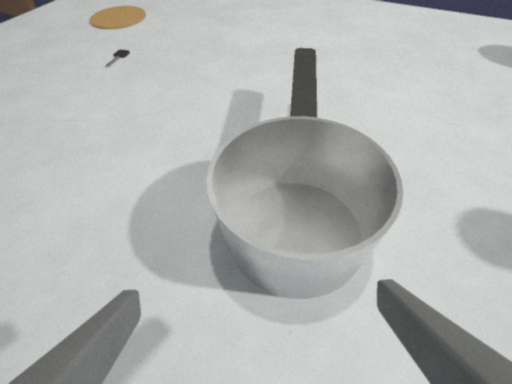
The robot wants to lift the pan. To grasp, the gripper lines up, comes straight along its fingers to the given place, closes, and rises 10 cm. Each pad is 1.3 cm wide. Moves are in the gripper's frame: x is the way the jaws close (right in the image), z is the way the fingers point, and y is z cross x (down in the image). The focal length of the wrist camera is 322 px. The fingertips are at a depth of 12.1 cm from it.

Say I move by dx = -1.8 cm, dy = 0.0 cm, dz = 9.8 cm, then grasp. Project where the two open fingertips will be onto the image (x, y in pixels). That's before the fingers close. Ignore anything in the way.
(164, 231) and (295, 226)

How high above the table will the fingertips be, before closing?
4.1 cm

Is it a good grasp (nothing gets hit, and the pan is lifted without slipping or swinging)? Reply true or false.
false

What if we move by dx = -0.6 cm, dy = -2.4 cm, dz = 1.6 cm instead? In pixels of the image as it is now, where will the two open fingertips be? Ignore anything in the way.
(132, 229) and (347, 221)

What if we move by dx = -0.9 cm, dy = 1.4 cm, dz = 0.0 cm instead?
(119, 337) and (351, 327)

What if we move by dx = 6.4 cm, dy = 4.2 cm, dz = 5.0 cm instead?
(294, 324) and (455, 317)
